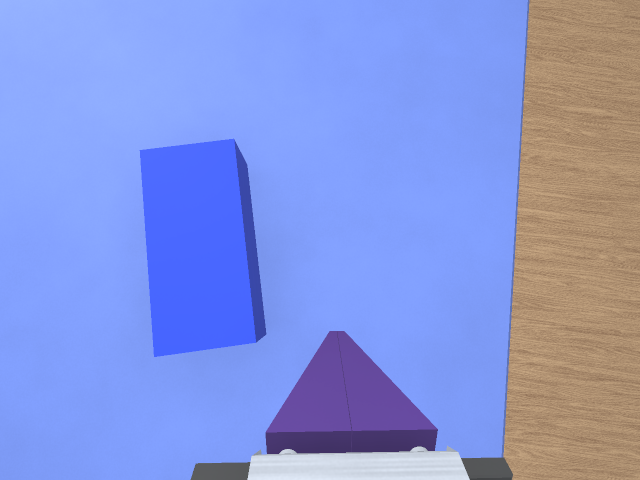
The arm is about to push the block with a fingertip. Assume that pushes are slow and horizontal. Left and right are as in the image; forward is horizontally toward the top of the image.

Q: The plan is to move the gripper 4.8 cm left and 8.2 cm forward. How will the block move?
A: It slides, and turns counterclockwise by about 10° (seen from above).

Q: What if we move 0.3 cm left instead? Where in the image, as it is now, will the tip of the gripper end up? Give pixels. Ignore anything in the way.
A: (330, 339)

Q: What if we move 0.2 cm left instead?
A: (332, 339)
